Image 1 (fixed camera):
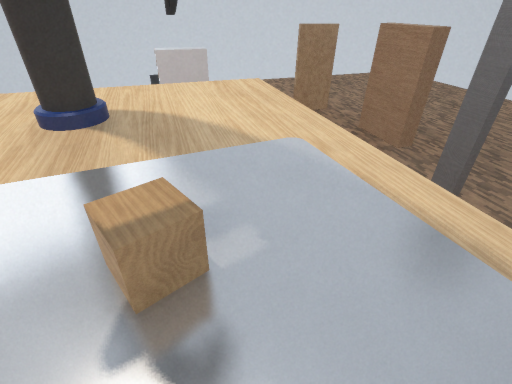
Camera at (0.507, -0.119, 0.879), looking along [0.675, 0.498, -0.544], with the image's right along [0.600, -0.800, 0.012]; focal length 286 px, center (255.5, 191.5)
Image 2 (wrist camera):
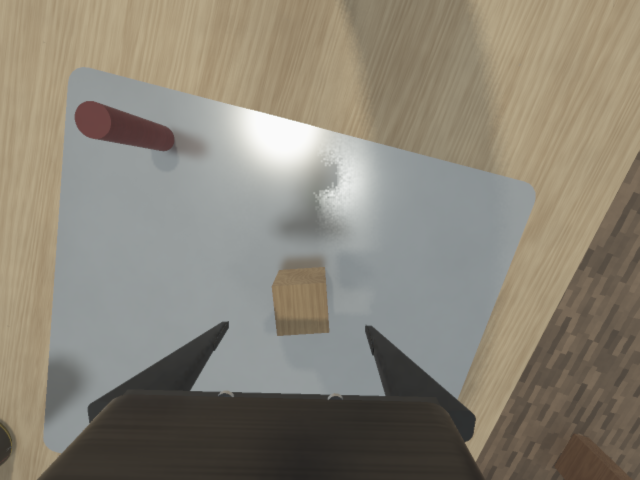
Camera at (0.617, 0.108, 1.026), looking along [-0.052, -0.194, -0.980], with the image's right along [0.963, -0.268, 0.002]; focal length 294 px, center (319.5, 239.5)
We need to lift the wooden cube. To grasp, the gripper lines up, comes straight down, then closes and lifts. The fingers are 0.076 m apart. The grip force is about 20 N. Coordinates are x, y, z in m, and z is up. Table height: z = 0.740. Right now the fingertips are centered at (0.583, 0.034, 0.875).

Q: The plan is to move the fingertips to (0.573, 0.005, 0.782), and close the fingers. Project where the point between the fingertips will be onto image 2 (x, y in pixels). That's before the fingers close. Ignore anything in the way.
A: (303, 307)

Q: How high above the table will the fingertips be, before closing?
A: 0.042 m

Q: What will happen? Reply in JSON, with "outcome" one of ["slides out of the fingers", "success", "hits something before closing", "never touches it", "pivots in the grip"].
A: {"outcome": "success"}
